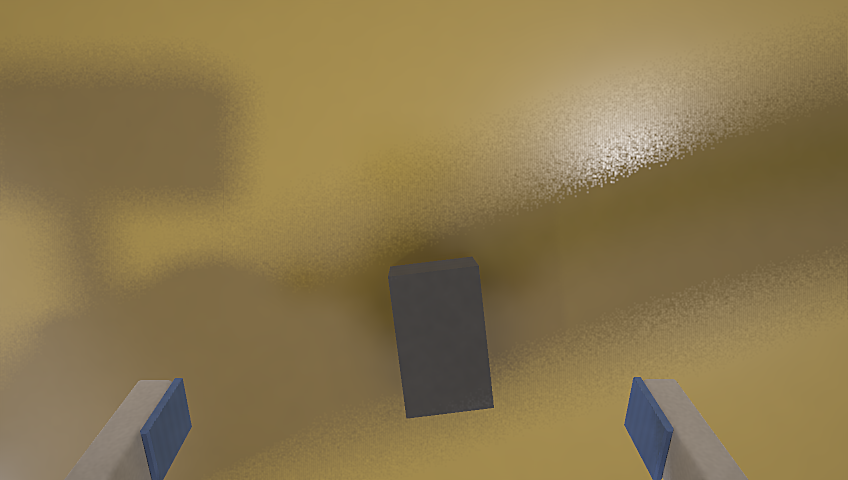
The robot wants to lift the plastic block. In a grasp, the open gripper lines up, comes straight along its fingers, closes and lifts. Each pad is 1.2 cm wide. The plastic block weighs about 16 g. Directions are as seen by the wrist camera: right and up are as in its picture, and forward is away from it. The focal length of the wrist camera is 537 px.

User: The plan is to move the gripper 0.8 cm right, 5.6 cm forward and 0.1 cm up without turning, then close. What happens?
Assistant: It's held firmly, and lifts cleanly.

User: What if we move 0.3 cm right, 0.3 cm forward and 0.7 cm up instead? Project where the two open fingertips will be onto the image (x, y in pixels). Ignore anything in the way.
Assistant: (207, 365) and (634, 365)

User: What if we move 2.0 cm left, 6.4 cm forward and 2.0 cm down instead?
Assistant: (214, 404) and (490, 404)

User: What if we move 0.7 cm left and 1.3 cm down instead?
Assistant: (150, 469) and (591, 466)

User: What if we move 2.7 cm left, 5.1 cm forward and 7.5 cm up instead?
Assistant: (174, 94) and (473, 97)

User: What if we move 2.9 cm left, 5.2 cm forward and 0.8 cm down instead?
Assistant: (165, 376) and (463, 375)

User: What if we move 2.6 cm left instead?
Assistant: (57, 402) and (499, 400)
